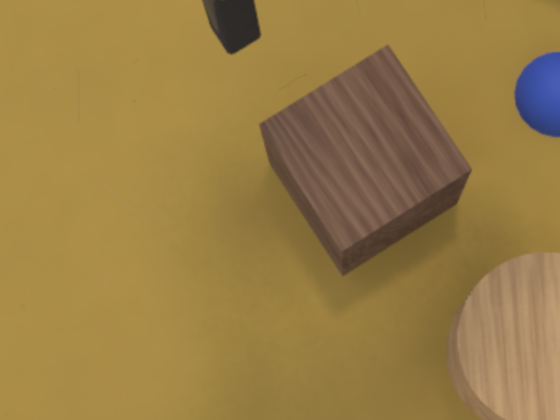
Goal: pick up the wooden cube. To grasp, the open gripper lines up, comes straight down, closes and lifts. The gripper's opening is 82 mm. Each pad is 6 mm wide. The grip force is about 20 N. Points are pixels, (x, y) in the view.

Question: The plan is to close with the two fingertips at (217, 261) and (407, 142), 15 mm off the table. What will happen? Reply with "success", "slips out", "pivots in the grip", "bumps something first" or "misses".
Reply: bumps something first
